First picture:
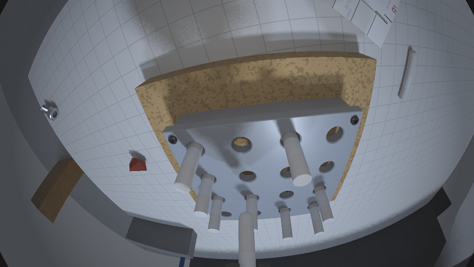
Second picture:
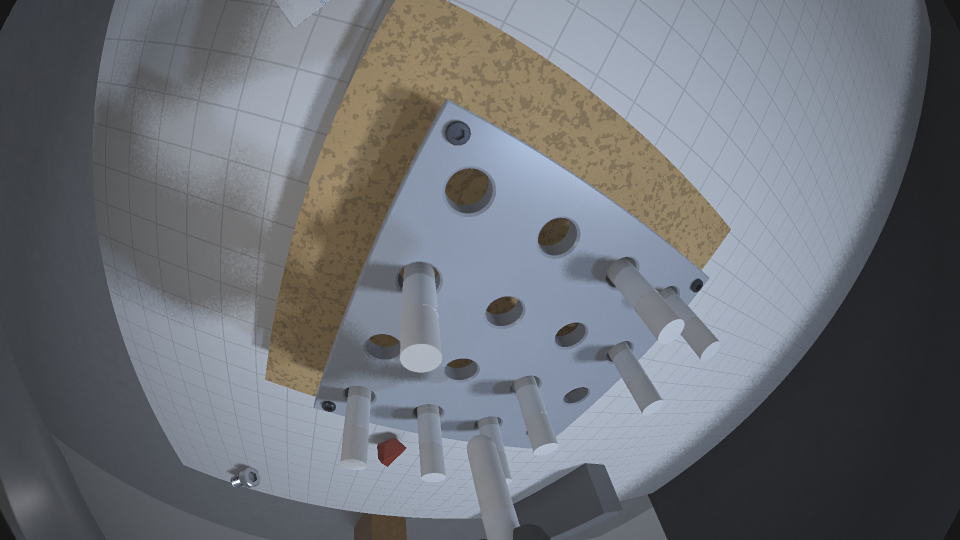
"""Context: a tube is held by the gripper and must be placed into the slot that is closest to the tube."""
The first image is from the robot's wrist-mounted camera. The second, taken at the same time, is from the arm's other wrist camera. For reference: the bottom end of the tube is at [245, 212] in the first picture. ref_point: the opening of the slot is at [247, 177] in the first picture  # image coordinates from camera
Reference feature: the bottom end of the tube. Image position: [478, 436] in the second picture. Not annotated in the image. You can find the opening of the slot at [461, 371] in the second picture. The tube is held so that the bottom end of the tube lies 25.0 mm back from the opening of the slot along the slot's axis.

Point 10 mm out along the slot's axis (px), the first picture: [247, 189]
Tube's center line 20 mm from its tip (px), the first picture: [246, 244]
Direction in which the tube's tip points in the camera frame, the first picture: [0.00, -0.60, 0.80]
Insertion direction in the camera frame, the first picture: [0.05, -0.59, 0.81]
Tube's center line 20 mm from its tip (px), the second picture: [493, 496]
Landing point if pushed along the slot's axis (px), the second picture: [467, 374]
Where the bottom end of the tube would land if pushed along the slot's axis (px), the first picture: [246, 179]
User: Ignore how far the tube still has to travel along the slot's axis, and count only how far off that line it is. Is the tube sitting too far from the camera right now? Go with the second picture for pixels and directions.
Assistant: Yes
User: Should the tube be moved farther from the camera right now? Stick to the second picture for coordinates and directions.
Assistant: No
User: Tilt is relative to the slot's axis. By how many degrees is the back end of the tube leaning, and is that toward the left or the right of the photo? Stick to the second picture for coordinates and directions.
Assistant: 3°, toward the right.
